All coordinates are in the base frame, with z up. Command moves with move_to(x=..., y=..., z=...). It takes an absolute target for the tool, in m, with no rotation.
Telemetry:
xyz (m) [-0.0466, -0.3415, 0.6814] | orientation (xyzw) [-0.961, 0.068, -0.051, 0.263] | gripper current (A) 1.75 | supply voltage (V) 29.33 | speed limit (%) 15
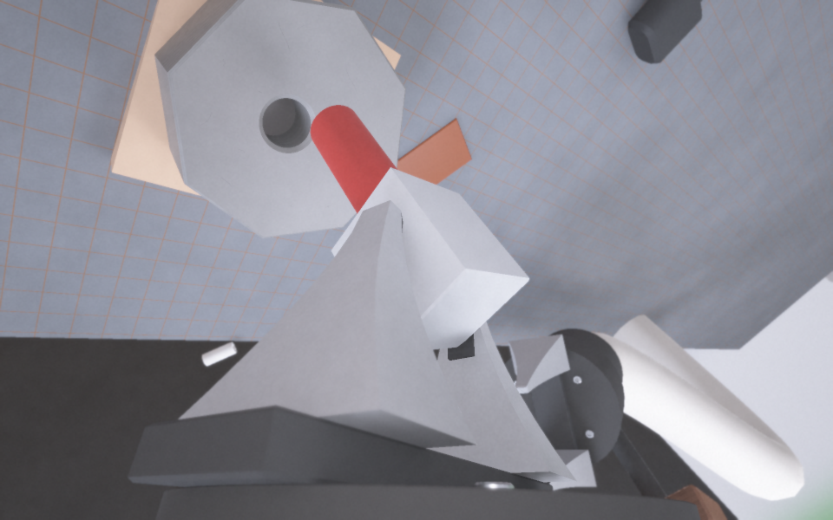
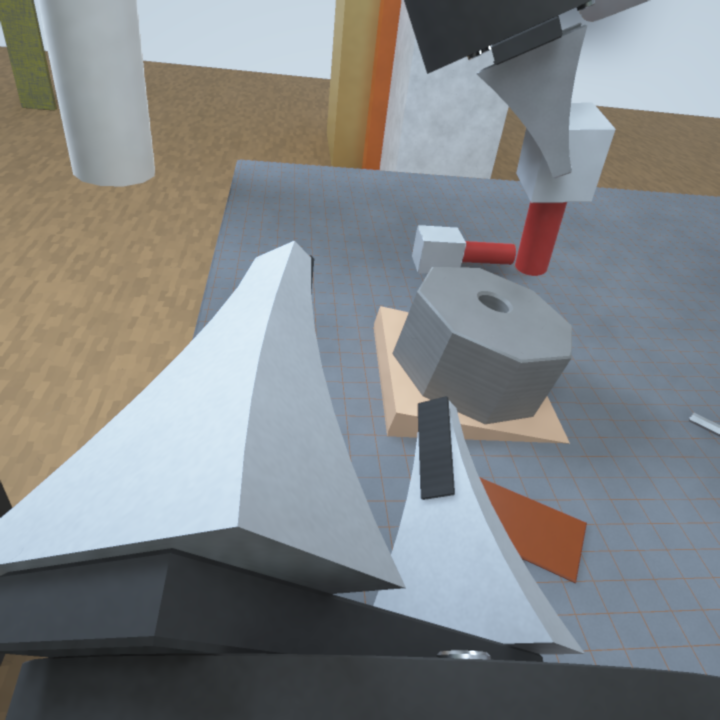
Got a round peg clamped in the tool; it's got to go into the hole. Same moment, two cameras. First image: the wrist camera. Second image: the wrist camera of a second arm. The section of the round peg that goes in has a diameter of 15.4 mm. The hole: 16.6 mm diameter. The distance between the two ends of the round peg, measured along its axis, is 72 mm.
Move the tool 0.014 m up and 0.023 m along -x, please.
move_to(x=-0.0696, y=-0.3415, z=0.6954)

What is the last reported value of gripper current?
1.75 A
